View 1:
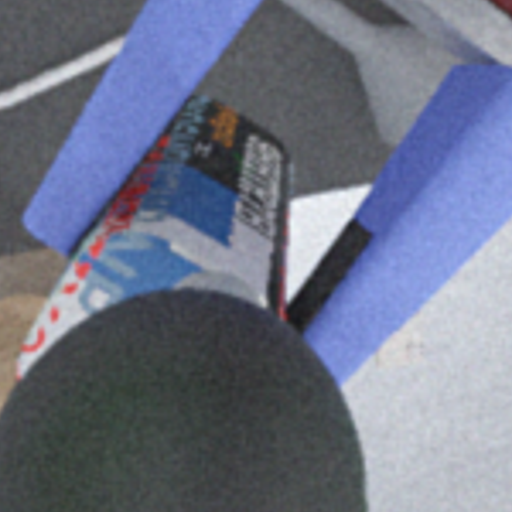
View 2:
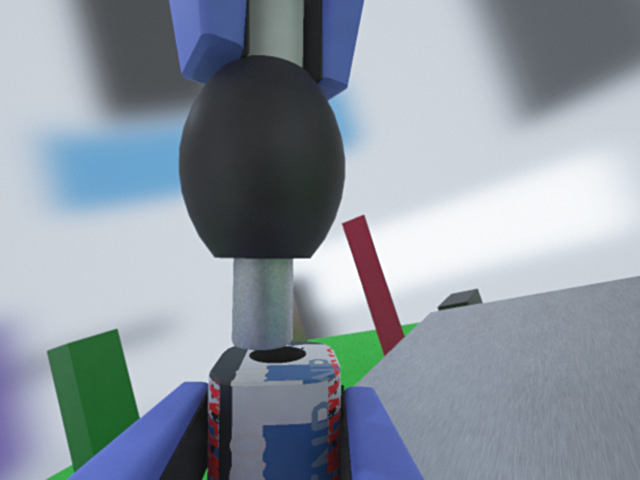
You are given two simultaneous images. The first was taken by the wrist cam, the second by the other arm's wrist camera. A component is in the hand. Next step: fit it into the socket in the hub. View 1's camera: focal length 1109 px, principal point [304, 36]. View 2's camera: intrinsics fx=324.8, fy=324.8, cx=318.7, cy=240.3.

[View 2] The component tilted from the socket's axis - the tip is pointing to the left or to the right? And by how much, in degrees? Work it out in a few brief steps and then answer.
Tip at [262, 341]
50 mm back along its center line: [267, 81]
If it were straight, that would be at [264, 80]
The difference has a component of 2.3 px to the right
At about 5.24 px/mm, that's 2.3 / 5.24 = 0.4 mm
Its back end leans asin(0.4 / 50) = 0° that way
Answer: 0 degrees

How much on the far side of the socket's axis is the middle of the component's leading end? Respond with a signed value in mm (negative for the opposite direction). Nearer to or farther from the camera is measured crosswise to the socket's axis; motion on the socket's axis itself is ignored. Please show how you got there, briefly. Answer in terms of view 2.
View 2: tip at [262, 341], socket at [278, 353]
View 1: tip at [214, 317], socket at [136, 381]
Let g be the gap along the axis, d the offset away from view 2's camera, and s the offset to the right in view 2
s ≈ -3.2 mm
In view 2 it looks 2.3 mm out along the axis: 0.96 g + 0.29 d + 0.01 s = 2.3
In view 1 it looks -8.6 mm out along the axis: 0.49 g + 0.86 d - 0.16 s = -8.6
Solving: g = 6.8 mm, d = -14.5 mm
Answer: -14.5
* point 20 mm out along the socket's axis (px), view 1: [105, 482]
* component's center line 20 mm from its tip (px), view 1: [192, 413]
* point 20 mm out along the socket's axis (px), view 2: [278, 267]
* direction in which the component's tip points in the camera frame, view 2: [-0.01, 1.00, -0.04]
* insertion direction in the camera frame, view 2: [0.00, 1.00, -0.04]
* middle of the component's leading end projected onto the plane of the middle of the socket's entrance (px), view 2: [262, 378]
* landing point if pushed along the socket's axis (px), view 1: [219, 291]
